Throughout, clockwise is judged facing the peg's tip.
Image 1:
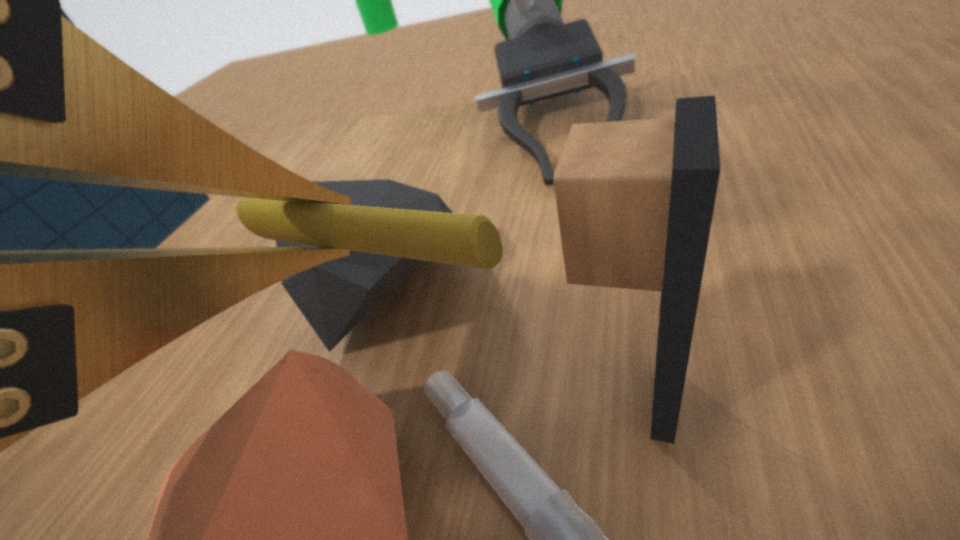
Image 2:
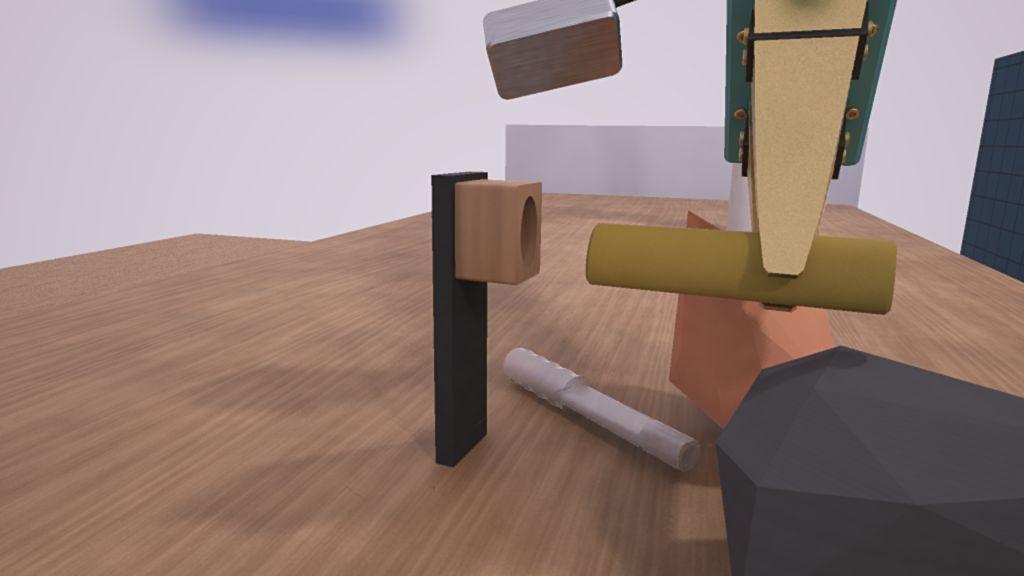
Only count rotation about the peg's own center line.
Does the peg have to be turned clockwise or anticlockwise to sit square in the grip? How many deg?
Anticlockwise, 25 deg

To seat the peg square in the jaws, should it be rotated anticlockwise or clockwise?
Anticlockwise
